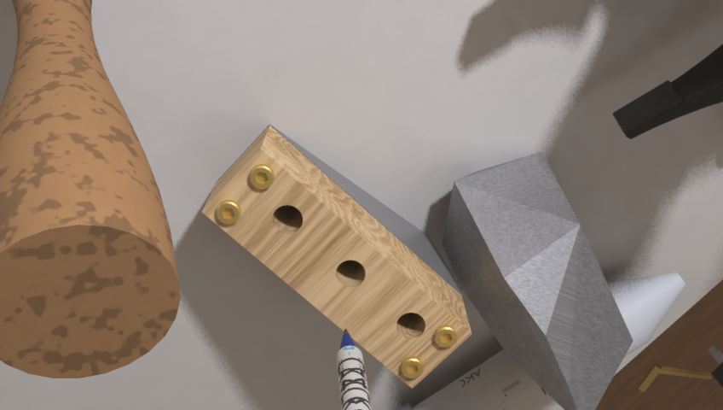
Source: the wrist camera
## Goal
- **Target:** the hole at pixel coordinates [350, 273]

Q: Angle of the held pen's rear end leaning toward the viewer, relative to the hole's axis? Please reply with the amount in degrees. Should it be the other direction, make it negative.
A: 0
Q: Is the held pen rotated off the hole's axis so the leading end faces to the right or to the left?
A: Left
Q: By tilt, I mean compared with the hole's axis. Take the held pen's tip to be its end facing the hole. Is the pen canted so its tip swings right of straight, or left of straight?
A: Left
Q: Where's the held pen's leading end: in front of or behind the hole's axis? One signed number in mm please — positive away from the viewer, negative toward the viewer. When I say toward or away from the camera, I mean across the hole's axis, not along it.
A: 13.0
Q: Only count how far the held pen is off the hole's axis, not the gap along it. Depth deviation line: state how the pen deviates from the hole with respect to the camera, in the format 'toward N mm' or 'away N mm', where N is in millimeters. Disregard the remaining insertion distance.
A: away 13.0 mm
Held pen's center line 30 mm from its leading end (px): [353, 385]
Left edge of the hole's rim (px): [335, 273]
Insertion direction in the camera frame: [0.00, -0.33, 0.94]
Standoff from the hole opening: 9.4 mm
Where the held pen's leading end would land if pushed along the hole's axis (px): [346, 314]
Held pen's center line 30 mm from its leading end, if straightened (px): [343, 385]
